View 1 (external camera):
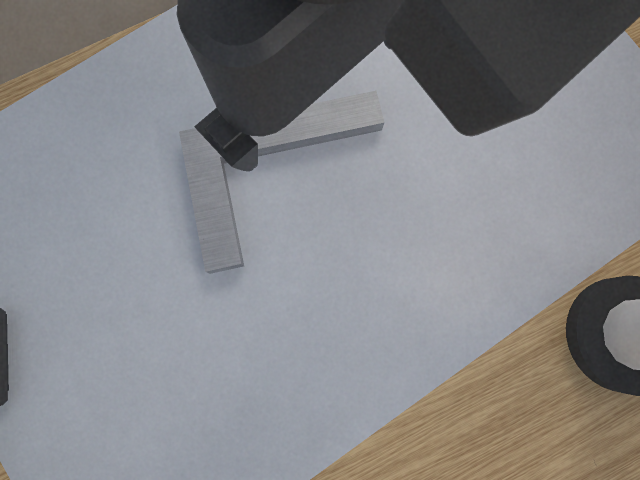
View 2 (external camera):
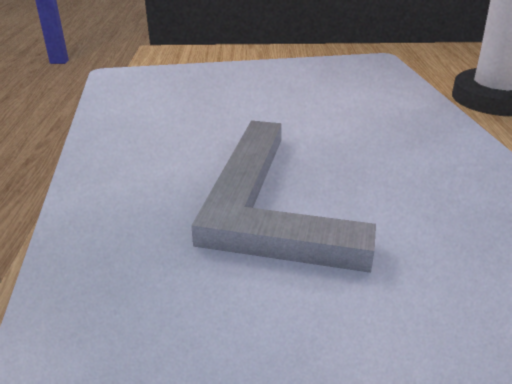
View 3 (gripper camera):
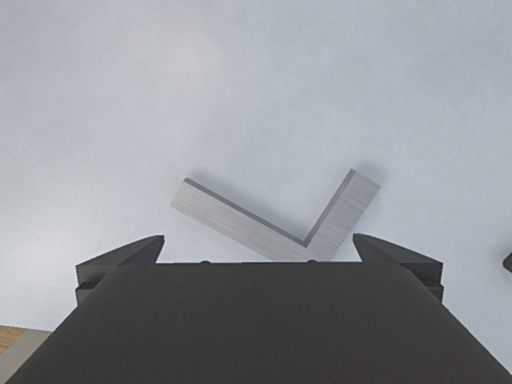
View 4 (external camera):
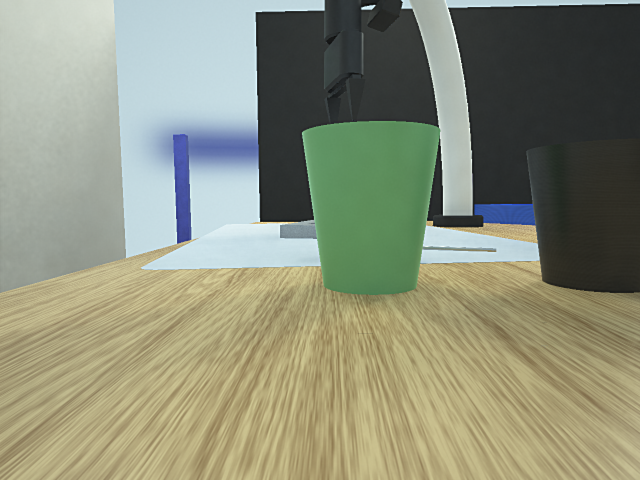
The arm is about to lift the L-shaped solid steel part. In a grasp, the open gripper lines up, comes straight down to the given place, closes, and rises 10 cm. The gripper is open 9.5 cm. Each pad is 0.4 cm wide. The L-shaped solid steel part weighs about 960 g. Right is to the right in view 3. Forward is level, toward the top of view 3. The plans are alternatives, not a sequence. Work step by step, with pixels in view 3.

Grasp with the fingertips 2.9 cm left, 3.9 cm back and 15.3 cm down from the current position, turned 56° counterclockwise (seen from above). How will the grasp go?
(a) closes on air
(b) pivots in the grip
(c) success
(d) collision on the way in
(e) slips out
Open fingertips: (204, 253) and (255, 177)
Their height above the table: 0.4 cm
Way in: clear.
The fingers overlap it by 1.3 cm from their tips.
Width at the pads: 2.8 cm
Once gripped, the pads press on it head-on.
Weight: about 960 g
Center of mass: (282, 225), 5.3 cm horizontally from the middle of where it's gripped
That's more twist than the pads can resist.
Answer: b

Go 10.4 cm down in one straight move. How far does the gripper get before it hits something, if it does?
Path of the gripper's tip: (258, 237) to (258, 190)
Height above the table: 15.7 cm to 5.3 cm
Nothing is in the way.
Answer: All the way
